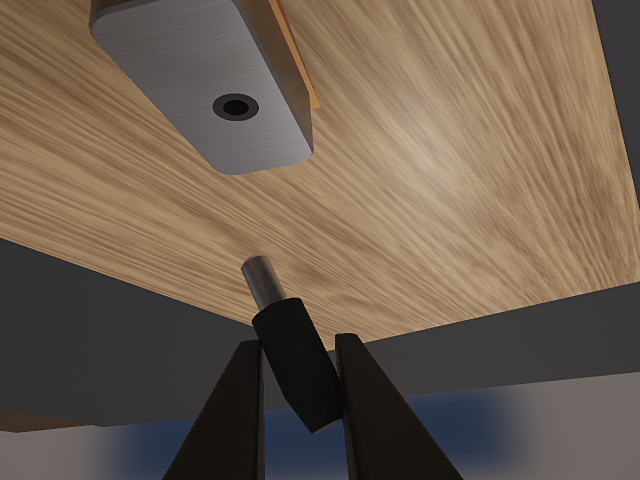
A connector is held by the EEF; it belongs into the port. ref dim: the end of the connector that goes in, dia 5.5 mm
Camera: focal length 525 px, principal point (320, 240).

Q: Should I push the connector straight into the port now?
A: Not yet. Swing the connector's rear end 20.7° to the left and 6.4° further from the camera, pivoting on its tip. Move the connector 0.3 cm to the left and 1.1 cm further from the camera. Then push it straight in.
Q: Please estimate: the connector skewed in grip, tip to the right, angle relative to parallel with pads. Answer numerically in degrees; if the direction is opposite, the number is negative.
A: -21.3
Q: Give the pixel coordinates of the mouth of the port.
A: (235, 107)
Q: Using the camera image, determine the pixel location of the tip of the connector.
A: (253, 259)
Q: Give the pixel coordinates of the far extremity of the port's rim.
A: (236, 115)
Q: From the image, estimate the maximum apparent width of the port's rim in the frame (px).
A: 26 px
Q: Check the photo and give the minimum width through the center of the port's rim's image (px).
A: 15 px
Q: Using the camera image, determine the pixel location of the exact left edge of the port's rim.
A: (222, 107)
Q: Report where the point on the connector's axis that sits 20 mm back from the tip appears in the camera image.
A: (298, 357)
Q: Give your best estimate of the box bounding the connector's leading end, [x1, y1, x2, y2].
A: [243, 254, 262, 265]
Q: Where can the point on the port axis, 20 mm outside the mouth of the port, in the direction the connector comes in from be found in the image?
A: (237, 184)
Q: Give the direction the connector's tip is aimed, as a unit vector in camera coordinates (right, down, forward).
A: [-0.43, -0.82, 0.39]
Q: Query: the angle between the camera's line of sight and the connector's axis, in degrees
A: 66.1°
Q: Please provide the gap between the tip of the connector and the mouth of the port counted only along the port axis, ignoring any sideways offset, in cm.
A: 4.2 cm
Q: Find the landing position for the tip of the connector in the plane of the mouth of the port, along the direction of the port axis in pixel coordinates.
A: (247, 75)
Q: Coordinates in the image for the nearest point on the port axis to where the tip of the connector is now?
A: (239, 279)
